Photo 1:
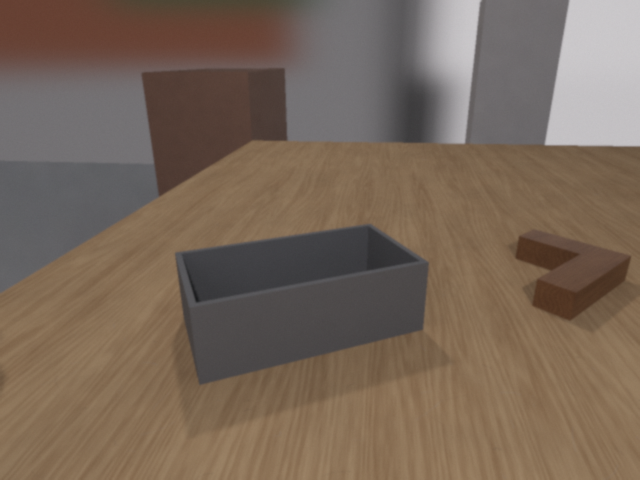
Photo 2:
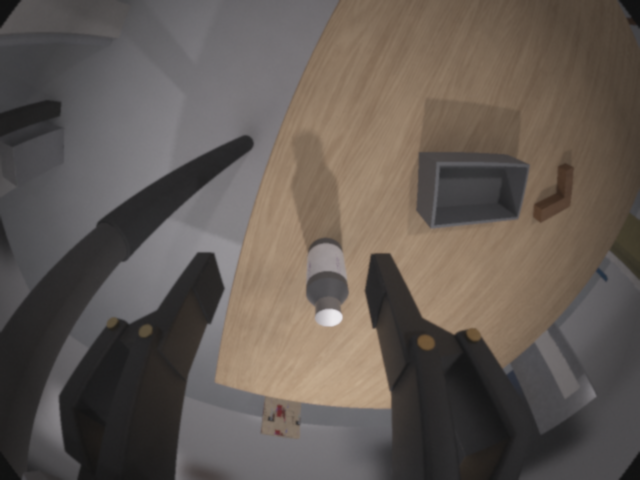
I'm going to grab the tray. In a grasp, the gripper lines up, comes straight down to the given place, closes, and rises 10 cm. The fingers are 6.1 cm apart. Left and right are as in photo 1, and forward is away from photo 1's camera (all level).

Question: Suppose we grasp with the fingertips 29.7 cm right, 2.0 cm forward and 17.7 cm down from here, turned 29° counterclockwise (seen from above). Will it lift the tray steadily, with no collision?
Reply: No.
